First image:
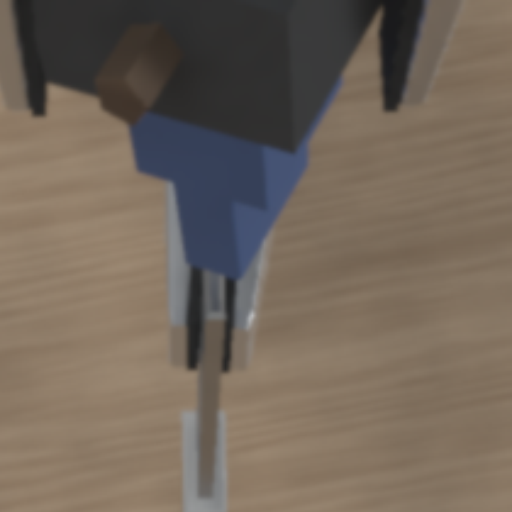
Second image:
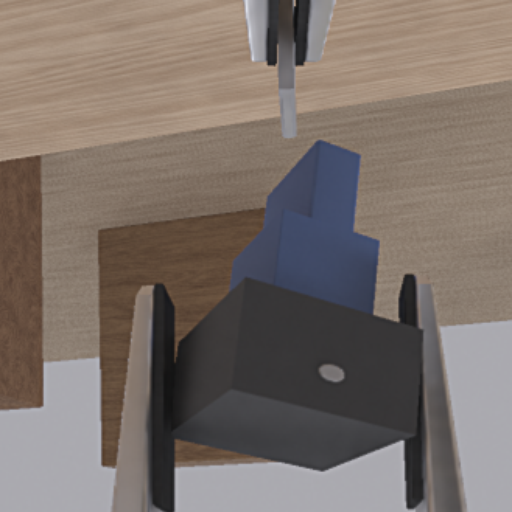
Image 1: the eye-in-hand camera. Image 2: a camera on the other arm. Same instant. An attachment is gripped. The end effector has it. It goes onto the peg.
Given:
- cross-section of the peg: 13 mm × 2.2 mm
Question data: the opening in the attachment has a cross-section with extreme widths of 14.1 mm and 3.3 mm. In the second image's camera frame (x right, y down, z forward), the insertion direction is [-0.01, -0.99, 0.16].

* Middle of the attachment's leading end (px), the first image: (247, 213)
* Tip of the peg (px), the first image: (214, 267)
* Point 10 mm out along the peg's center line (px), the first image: (217, 212)
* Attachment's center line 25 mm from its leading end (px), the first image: (229, 23)
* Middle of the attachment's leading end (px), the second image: (311, 176)
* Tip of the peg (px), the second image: (288, 117)
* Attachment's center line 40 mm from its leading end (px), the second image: (283, 434)
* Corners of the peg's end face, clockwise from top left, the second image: (282, 95), (290, 94), (293, 137), (285, 137)
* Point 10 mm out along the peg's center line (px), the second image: (289, 179)
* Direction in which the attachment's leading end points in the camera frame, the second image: [0.11, -0.96, 0.25]
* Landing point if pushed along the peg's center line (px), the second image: (310, 115)
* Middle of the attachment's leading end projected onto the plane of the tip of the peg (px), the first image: (243, 266)
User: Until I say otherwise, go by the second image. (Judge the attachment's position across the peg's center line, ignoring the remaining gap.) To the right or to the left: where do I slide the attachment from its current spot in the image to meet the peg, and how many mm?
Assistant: To the left, 3.3 mm
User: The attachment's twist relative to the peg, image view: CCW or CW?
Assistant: CW
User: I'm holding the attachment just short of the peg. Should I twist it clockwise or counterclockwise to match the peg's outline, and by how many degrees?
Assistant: Counterclockwise, 27 degrees.
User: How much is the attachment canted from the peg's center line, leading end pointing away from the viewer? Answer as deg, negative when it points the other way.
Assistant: 6
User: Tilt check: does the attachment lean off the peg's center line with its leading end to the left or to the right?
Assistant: Right
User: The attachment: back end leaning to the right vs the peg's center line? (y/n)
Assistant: No
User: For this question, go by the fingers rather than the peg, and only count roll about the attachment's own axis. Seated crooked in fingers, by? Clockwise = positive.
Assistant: +28°
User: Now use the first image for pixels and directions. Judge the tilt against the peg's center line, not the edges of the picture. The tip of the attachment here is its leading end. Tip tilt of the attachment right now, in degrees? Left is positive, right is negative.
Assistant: -7°
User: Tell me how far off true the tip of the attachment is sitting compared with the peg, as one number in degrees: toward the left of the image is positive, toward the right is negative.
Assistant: -7°
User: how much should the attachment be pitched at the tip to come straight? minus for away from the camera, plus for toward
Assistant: -5°
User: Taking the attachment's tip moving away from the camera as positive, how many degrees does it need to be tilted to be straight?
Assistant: 5°
